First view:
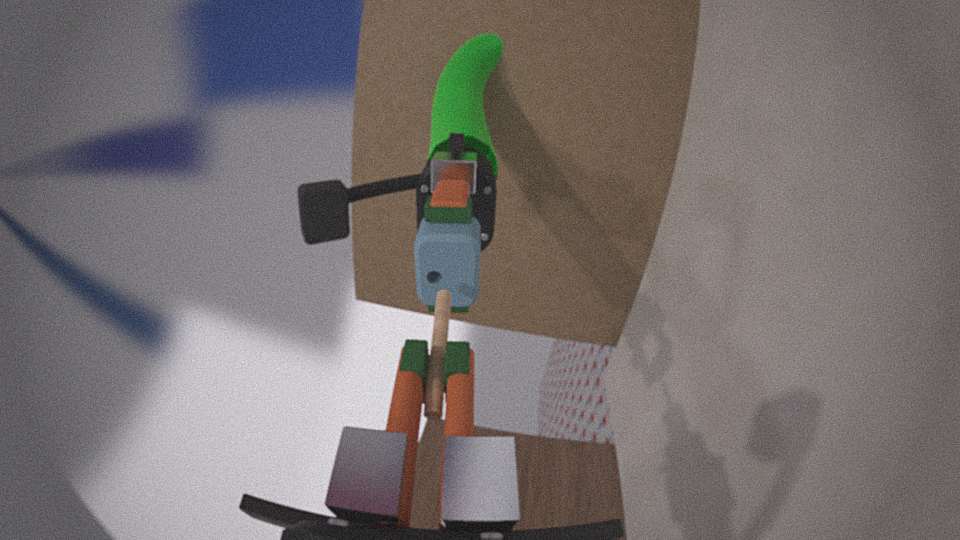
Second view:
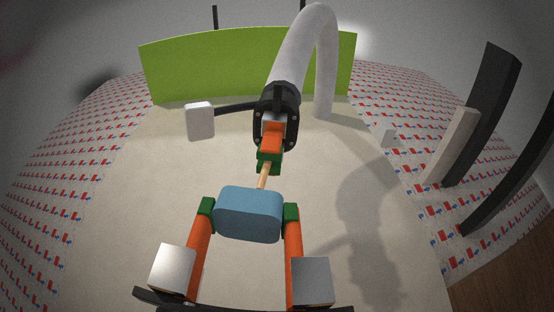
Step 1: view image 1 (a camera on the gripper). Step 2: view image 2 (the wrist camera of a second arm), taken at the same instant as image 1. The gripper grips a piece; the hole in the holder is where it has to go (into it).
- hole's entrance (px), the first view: [434, 277]
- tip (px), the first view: [444, 295]
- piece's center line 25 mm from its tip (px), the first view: [440, 337]
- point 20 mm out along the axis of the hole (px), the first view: [429, 305]
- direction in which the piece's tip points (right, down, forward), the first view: [-0.01, -0.62, 0.79]
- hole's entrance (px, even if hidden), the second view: [254, 195]
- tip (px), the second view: [258, 191]
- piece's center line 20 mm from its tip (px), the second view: [264, 174]
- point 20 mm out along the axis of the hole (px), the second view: [258, 177]
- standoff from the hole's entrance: 11.0 mm
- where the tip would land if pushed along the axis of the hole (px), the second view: [256, 201]
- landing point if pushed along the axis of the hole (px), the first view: [446, 280]
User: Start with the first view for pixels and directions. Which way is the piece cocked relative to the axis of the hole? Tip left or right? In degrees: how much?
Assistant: 0°
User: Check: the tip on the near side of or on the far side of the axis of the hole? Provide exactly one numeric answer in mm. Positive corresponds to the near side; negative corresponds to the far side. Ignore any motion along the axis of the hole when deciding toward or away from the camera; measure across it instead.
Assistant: -0.8
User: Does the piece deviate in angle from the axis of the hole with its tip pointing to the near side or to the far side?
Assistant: near side
